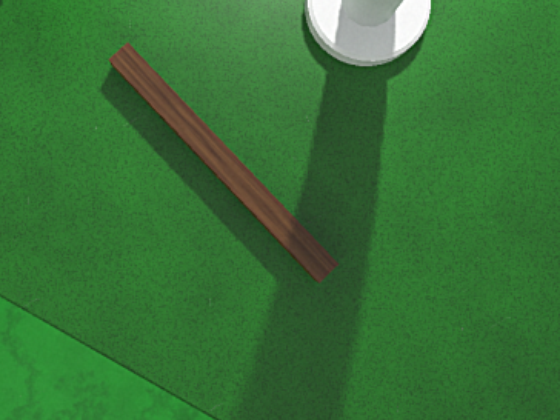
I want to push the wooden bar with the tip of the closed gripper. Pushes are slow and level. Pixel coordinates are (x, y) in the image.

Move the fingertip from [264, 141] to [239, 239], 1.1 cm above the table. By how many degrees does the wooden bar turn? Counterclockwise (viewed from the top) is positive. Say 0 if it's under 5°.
-21

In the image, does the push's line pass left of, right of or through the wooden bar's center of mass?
Right of it

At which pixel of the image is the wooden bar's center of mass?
[221, 161]

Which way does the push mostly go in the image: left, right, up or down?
down
